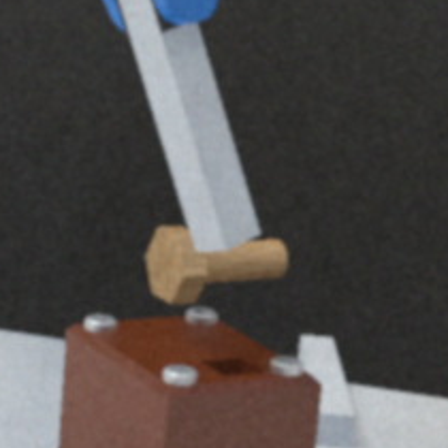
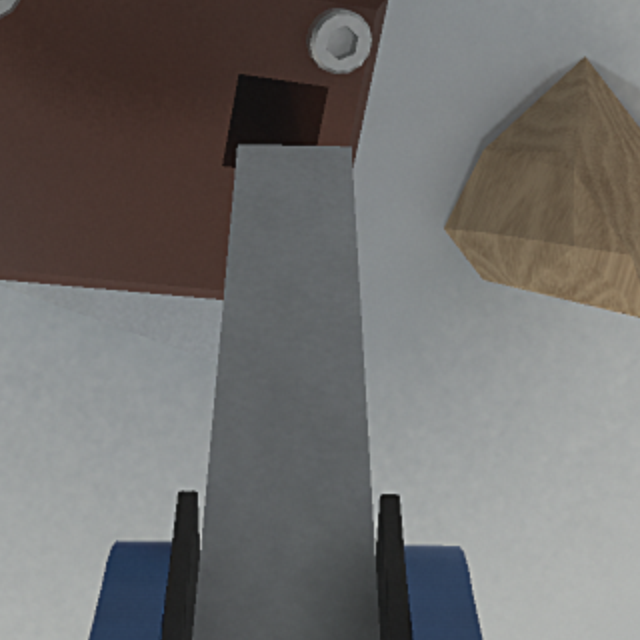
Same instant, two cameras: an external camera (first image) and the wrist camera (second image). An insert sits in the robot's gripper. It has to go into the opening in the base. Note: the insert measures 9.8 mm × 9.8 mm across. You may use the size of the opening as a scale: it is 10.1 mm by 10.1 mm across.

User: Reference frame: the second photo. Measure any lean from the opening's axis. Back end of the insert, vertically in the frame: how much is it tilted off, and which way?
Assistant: 15°, down

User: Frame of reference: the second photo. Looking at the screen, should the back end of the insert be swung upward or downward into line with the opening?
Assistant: upward

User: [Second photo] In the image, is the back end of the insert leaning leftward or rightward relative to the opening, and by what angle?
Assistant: Leftward, 15°

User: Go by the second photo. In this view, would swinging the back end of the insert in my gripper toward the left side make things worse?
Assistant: Yes

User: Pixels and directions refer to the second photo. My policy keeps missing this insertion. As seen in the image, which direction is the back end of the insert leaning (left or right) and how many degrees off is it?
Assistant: Left, 15 degrees

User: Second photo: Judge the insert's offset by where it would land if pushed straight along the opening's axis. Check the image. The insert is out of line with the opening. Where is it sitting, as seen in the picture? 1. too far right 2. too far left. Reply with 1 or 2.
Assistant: 2

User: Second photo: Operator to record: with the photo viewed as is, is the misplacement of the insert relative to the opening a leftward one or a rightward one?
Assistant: Leftward

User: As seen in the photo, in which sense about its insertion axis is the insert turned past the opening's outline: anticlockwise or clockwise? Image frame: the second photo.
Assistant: anticlockwise

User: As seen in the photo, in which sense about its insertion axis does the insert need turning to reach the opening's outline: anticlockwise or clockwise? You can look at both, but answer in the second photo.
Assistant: clockwise

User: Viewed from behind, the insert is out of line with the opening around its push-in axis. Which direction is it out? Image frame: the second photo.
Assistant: Counterclockwise
